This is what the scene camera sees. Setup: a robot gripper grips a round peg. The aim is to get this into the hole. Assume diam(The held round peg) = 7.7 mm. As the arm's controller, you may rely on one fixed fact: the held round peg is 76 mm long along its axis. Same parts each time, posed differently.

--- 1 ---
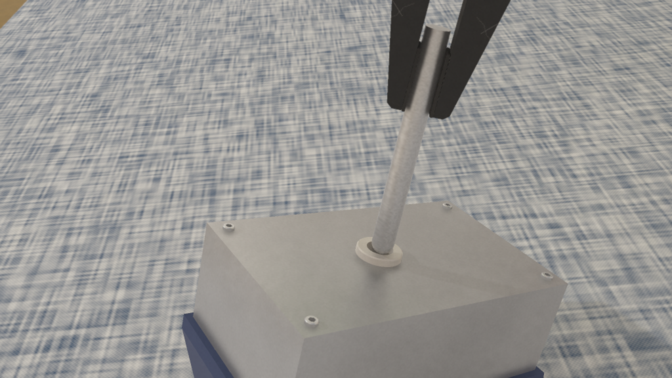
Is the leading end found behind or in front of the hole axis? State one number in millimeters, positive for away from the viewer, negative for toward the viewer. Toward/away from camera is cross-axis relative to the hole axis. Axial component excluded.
-4.0
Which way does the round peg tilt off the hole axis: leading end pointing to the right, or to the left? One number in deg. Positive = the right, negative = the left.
0
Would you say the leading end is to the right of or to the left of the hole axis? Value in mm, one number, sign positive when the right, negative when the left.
0.5
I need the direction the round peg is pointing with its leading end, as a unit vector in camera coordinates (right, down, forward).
[-0.20, 0.90, 0.40]

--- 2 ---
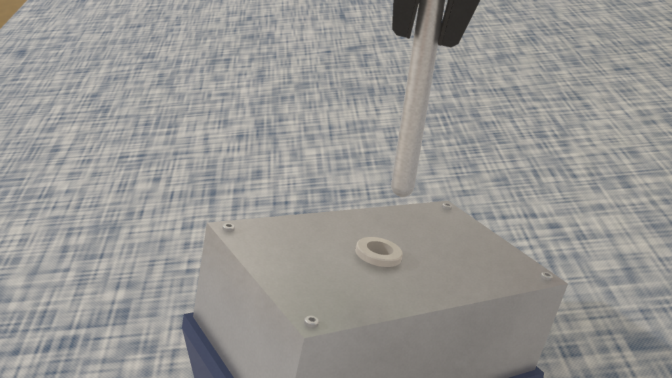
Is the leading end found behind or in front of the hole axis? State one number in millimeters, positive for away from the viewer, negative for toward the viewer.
-2.8
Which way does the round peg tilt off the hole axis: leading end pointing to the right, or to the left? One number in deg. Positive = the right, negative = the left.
5
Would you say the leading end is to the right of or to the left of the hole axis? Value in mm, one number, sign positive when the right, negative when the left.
2.4
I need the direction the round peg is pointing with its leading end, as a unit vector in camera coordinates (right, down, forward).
[-0.12, 0.95, 0.29]

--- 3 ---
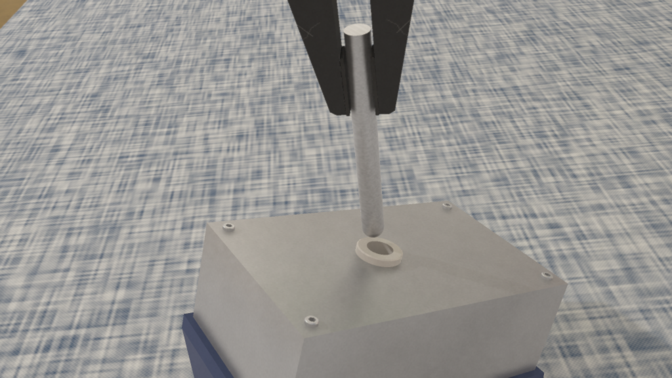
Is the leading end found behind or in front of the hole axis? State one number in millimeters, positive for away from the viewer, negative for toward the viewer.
3.7
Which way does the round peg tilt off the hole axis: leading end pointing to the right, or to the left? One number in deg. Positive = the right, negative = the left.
14
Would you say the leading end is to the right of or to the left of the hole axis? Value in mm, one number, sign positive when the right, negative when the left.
-3.2
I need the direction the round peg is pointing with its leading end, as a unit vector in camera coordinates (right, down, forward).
[0.09, 0.79, 0.61]

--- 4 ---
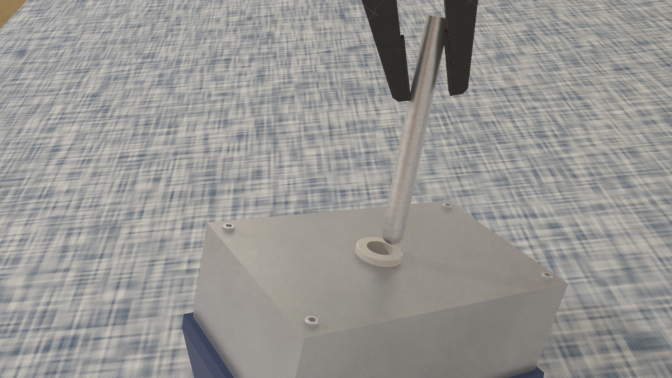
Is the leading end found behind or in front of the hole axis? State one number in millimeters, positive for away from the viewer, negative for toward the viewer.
0.9
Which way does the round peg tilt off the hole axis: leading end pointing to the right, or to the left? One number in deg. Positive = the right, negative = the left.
3
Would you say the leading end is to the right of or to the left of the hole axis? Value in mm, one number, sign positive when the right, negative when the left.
3.1
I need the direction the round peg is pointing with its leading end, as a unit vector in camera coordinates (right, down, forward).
[-0.18, 0.97, 0.18]

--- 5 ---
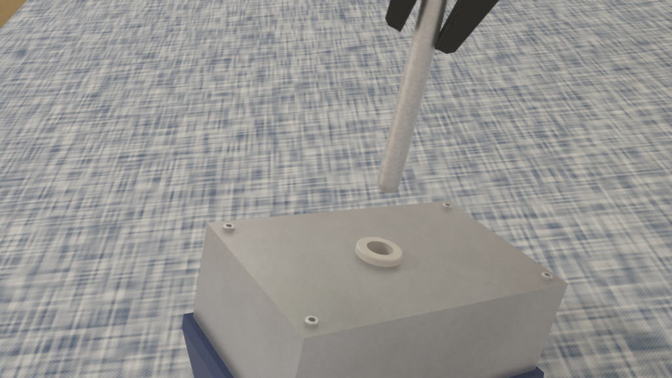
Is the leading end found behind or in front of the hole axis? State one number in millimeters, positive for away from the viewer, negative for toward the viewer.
-2.3
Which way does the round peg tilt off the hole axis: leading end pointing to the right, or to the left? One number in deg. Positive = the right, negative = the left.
0
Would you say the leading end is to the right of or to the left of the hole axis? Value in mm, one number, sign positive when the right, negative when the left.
-2.8
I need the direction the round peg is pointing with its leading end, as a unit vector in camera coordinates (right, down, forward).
[-0.20, 0.90, 0.39]

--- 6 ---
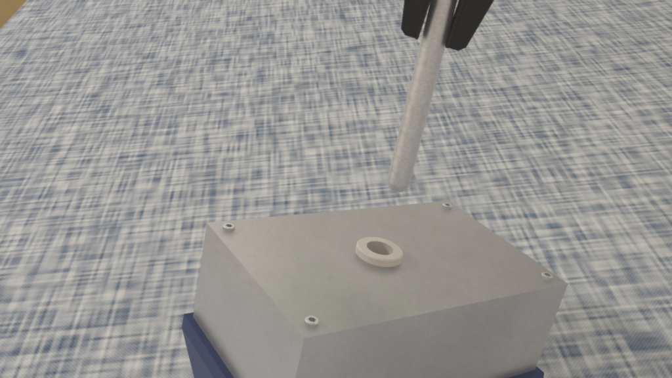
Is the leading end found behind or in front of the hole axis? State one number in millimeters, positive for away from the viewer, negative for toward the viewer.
1.5
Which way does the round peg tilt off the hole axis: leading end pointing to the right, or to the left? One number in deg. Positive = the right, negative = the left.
0
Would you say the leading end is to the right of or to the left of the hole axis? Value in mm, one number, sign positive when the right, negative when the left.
0.5
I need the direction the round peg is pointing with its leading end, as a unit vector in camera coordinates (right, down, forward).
[-0.19, 0.91, 0.38]

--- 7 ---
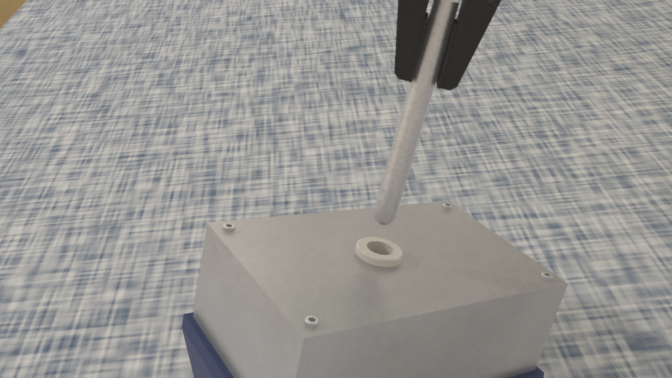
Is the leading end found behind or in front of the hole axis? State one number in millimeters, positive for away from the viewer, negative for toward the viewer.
1.6
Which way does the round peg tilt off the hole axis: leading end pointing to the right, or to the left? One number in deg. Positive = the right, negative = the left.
-2
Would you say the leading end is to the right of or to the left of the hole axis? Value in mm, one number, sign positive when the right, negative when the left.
-1.5
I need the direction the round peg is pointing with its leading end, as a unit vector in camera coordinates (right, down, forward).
[-0.23, 0.89, 0.39]

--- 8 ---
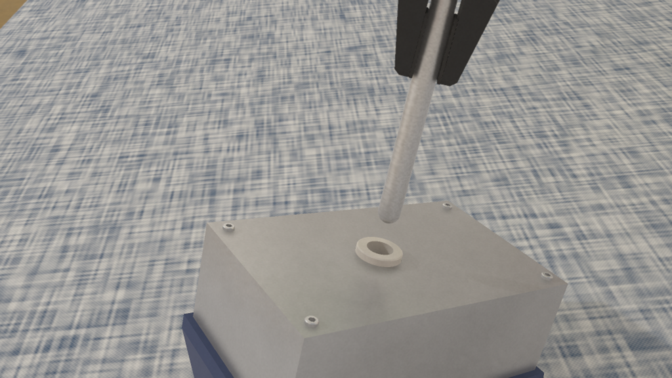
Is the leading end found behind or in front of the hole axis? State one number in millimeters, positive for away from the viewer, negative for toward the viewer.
0.0
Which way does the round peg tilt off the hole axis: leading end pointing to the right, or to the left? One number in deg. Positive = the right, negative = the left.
0
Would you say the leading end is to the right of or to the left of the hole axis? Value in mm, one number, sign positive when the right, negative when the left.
0.0
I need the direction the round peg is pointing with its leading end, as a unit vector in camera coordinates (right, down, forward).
[-0.20, 0.90, 0.39]
